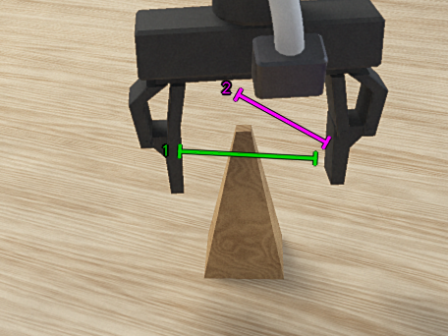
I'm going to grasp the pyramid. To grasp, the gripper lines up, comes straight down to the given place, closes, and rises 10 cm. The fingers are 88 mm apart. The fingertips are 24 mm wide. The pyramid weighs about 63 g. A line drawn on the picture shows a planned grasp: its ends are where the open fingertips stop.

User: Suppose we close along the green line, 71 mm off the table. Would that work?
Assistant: Yes
